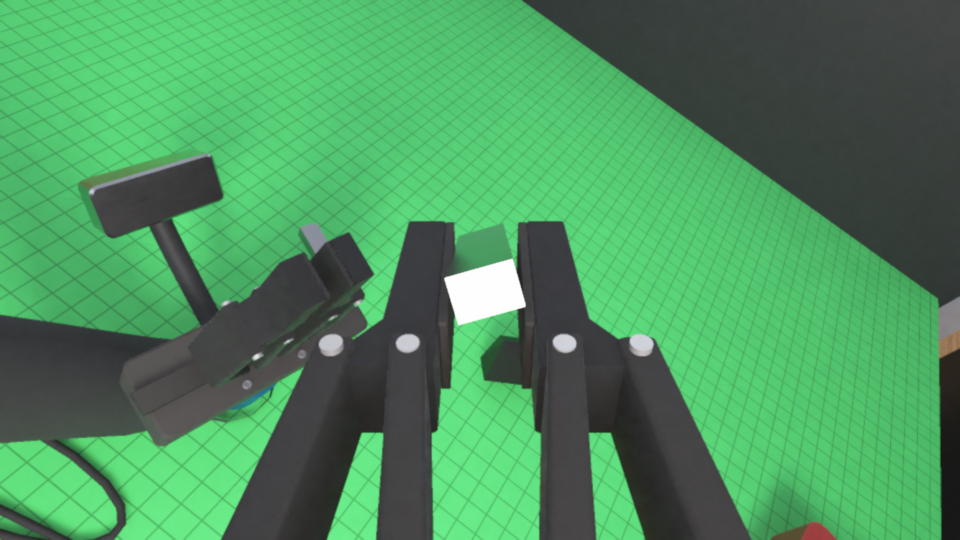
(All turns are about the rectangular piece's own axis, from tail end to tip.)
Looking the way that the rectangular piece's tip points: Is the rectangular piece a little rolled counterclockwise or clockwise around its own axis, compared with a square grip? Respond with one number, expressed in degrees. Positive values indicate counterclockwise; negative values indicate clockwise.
16
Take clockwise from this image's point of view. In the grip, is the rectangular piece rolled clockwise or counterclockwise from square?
counterclockwise
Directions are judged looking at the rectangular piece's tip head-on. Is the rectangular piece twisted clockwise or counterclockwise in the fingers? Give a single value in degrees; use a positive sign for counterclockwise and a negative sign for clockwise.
-16
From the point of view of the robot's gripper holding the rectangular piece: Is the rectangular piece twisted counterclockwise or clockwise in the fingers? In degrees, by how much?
16 degrees counterclockwise
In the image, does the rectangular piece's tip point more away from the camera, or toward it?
away
